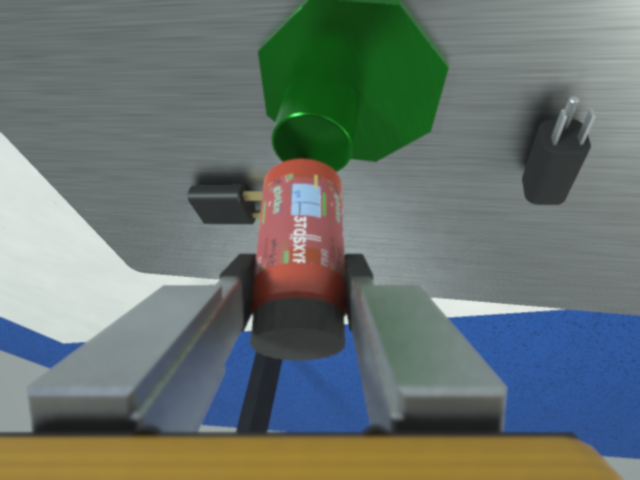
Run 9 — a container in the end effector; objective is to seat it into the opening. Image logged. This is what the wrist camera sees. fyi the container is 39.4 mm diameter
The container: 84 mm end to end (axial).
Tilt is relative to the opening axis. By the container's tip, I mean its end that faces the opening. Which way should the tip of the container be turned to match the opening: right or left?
Right

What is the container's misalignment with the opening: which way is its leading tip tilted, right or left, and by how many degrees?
Left, 8.9 degrees

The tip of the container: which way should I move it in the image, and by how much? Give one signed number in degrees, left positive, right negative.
-8.9°

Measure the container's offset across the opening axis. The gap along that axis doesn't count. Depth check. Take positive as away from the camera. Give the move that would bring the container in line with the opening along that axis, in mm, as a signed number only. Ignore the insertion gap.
-1.4

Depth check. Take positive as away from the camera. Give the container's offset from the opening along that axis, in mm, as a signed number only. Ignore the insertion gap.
+1.4
